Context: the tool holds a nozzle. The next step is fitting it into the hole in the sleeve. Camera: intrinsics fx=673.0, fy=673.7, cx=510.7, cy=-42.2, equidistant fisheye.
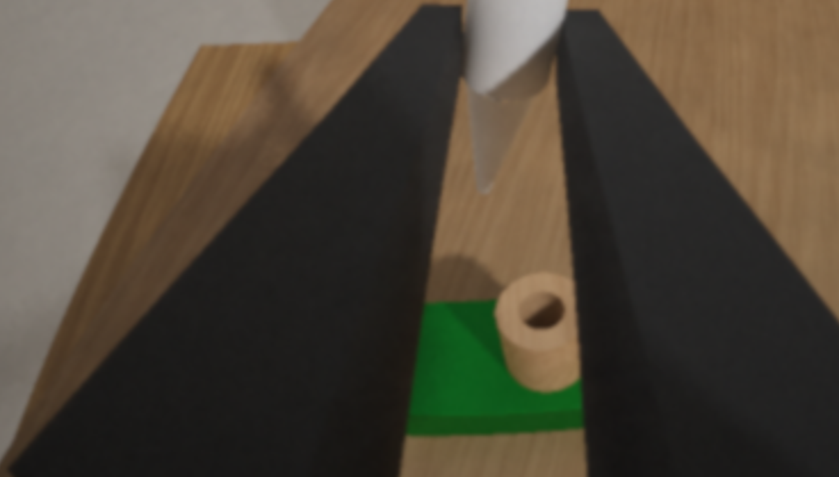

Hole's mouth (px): (541, 310)
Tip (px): (483, 188)
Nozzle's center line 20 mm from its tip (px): (499, 96)
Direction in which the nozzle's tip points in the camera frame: [-0.14, 0.87, 0.48]
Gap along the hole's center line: 68.3 mm
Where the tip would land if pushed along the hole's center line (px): (518, 364)
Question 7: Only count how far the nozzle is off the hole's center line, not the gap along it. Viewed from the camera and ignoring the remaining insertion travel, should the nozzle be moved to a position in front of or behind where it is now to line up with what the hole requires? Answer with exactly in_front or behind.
behind
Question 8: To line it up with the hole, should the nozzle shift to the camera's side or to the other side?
the other side
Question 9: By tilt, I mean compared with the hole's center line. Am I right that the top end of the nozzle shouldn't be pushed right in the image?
Yes
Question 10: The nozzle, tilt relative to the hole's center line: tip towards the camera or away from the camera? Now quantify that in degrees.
0°
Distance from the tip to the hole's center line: 16.2 mm
